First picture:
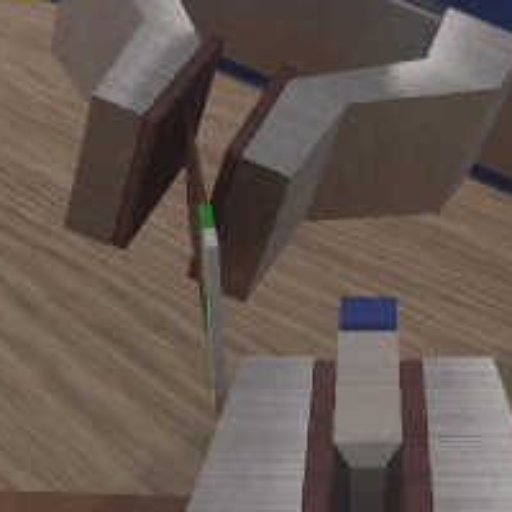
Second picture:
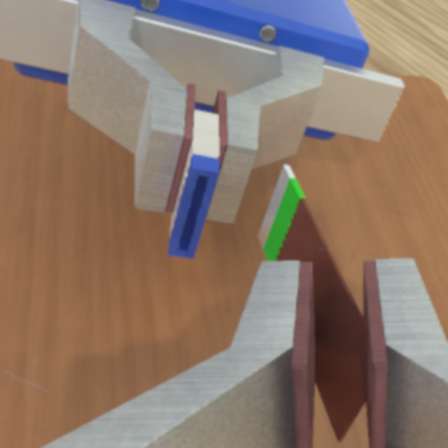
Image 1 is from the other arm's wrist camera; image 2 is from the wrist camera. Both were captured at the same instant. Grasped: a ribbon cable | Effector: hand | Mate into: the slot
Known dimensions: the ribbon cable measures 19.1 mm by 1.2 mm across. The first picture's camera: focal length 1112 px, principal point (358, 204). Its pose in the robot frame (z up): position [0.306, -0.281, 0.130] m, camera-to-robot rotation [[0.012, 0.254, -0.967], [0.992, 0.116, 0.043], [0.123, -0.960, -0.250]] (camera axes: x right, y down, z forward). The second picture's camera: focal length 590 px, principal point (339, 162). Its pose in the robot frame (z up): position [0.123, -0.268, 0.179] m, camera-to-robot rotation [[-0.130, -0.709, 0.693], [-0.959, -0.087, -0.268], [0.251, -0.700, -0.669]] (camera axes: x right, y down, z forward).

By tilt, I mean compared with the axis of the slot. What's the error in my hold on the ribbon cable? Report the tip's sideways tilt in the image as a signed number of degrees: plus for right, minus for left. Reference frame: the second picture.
-12°

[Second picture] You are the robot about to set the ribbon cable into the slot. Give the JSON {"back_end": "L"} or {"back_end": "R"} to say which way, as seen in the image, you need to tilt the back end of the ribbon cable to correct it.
{"back_end": "L"}

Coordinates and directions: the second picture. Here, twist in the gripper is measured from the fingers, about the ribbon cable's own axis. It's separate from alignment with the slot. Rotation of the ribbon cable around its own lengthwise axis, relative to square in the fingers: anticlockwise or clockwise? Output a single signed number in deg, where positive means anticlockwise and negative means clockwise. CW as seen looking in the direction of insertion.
-22

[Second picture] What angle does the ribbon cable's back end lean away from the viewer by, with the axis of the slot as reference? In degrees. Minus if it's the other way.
4

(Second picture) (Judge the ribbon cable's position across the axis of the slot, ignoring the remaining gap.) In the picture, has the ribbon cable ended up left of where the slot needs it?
No

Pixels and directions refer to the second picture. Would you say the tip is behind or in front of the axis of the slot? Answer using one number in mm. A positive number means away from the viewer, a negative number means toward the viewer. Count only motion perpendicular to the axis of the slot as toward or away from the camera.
-3

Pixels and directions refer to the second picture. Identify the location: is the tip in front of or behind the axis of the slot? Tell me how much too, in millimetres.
3 mm in front
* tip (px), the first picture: (217, 333)
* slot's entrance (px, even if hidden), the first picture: (367, 396)
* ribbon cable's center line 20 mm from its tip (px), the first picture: (201, 243)
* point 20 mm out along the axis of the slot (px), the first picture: (368, 297)
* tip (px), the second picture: (272, 202)
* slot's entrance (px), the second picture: (192, 215)
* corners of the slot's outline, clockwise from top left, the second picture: (198, 176), (209, 178), (187, 252), (177, 250)
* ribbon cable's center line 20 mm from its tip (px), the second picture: (303, 273)
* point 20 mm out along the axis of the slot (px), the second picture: (189, 288)
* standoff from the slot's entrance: 0 mm
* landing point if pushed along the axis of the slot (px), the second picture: (272, 200)
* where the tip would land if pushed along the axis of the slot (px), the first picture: (216, 335)

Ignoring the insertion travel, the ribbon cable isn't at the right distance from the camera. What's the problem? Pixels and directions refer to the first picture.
It's too close to the camera.

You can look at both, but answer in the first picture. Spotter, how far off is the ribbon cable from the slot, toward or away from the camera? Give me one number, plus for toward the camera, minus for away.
+5 mm
